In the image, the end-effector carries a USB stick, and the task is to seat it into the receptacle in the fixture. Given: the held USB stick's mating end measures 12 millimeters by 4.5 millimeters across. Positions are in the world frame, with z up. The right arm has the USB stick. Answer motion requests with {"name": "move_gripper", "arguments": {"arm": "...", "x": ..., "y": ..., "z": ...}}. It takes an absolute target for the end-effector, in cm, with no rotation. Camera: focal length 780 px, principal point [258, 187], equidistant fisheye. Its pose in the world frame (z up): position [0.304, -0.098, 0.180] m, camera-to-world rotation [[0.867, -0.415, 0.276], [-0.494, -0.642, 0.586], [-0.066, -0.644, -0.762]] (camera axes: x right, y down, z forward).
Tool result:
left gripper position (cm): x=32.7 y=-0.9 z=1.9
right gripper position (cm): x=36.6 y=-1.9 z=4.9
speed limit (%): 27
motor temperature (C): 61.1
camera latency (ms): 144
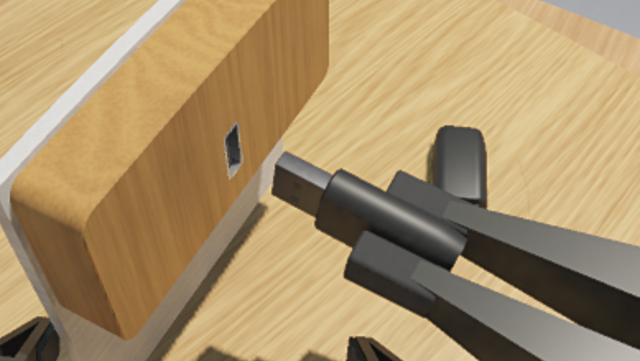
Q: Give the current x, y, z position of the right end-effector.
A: x=36.6 y=-1.9 z=4.9
